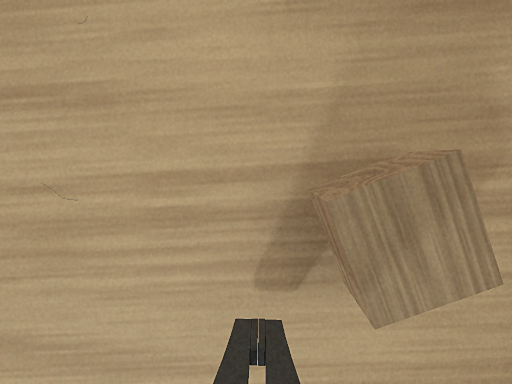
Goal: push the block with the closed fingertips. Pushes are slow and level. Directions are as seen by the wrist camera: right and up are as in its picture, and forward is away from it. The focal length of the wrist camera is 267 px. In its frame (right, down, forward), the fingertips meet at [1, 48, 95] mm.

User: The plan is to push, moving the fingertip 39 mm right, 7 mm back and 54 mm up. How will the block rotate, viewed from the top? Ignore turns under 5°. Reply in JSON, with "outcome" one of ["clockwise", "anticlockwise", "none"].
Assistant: {"outcome": "clockwise"}
